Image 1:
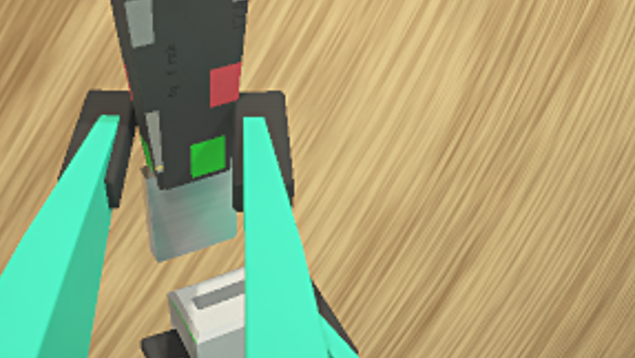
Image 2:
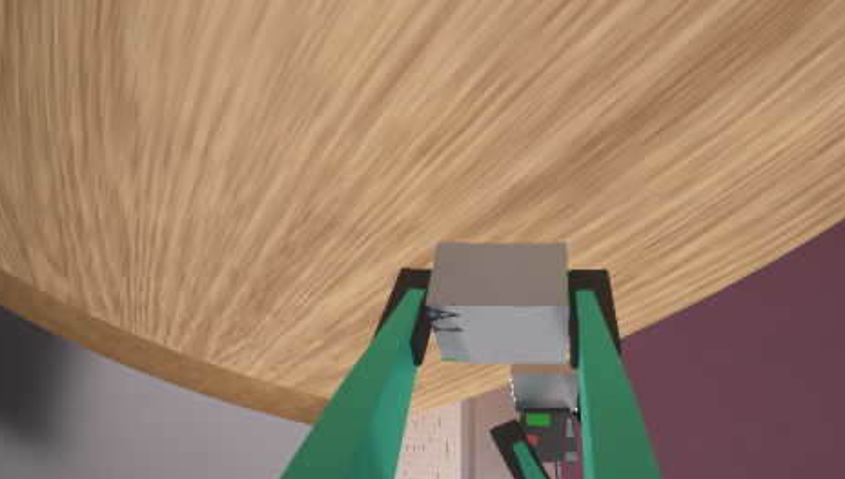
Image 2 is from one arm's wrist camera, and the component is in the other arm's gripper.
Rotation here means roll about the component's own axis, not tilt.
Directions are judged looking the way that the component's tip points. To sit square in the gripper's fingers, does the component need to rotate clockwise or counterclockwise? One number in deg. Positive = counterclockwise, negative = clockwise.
-27
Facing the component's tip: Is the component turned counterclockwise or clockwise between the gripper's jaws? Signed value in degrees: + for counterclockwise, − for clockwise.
-27
